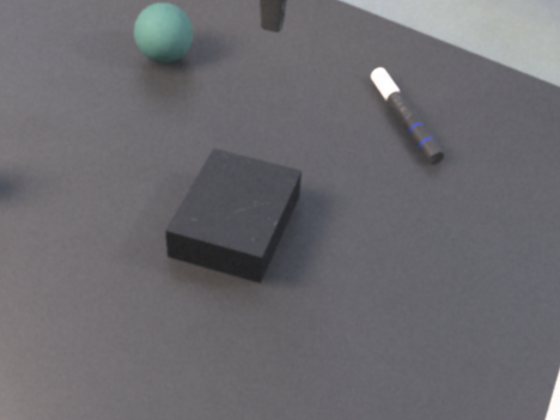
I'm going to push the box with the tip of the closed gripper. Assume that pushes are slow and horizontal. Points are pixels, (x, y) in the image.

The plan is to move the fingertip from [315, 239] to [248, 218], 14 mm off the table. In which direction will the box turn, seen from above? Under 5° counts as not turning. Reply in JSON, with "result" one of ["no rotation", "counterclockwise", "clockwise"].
{"result": "no rotation"}
